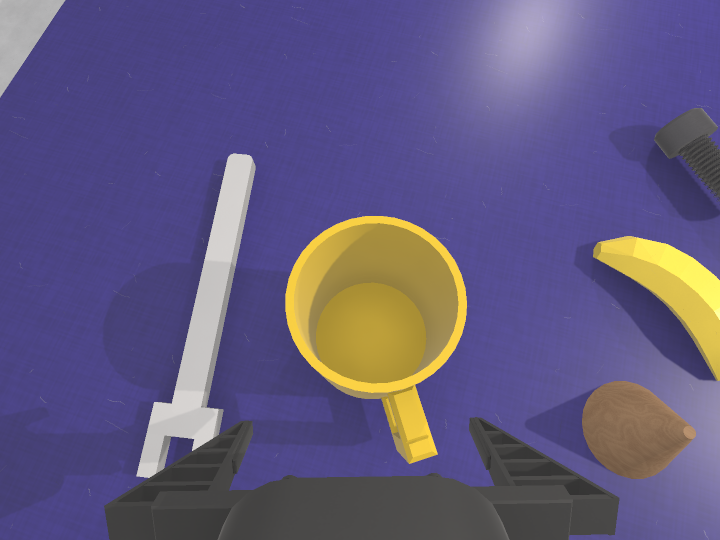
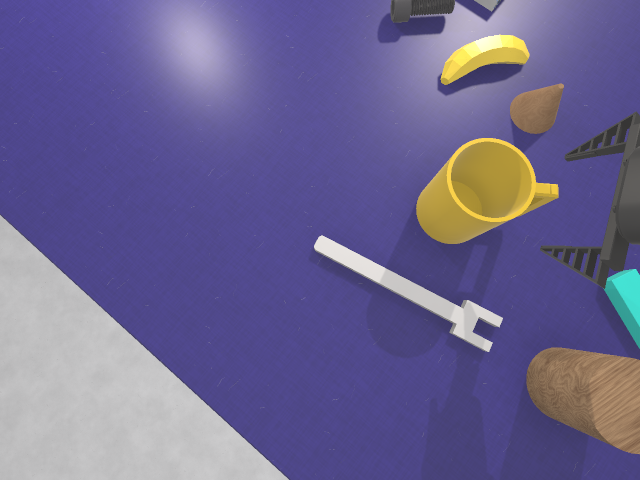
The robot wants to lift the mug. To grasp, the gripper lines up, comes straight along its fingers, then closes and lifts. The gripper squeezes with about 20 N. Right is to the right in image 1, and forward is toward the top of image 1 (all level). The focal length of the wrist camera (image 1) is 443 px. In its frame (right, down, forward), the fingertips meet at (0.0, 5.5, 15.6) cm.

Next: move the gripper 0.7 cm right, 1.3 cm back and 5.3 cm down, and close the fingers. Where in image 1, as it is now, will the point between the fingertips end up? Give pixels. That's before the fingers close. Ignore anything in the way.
(375, 452)

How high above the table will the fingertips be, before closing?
5.4 cm

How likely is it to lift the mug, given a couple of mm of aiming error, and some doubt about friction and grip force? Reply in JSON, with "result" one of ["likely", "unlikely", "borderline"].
{"result": "borderline"}

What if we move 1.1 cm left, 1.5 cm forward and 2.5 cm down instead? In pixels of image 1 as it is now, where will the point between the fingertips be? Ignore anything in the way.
(335, 384)

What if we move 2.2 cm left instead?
(297, 426)

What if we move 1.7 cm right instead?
(409, 425)

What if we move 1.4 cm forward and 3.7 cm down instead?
(361, 390)
